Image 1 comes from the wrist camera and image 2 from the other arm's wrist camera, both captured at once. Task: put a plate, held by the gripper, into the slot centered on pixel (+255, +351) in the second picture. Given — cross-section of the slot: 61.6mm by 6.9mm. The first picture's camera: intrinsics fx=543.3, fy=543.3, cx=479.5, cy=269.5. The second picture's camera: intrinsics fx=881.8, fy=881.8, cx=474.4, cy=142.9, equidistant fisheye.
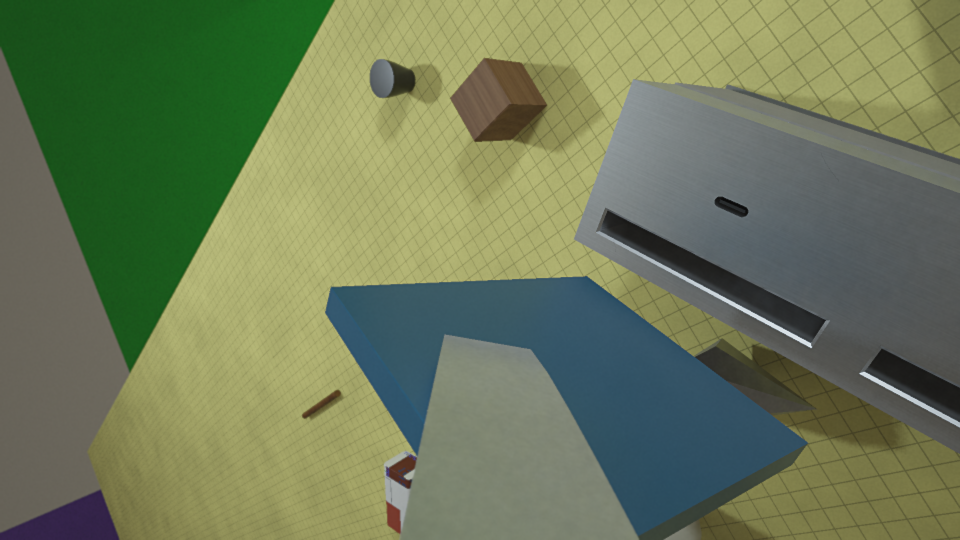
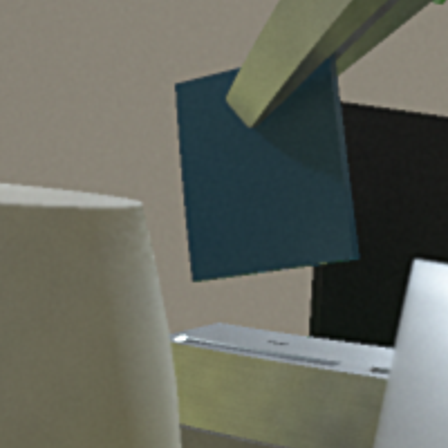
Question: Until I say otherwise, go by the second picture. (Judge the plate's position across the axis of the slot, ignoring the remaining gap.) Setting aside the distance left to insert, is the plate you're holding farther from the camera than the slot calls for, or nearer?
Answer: Nearer
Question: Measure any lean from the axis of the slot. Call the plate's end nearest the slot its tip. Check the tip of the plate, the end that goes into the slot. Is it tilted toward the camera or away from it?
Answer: Toward the camera
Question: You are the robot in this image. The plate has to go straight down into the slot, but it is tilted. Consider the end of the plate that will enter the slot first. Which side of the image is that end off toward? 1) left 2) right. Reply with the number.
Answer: 2
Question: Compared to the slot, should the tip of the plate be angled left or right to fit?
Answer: Left.
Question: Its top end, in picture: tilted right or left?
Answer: left
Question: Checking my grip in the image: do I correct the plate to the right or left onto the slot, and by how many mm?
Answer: Left, 5 mm
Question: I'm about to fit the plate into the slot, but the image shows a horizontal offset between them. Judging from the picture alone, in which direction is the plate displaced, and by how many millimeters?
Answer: Right, 5 mm.
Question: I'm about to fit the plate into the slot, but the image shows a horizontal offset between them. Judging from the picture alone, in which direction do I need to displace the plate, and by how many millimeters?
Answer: Left, 5 mm.
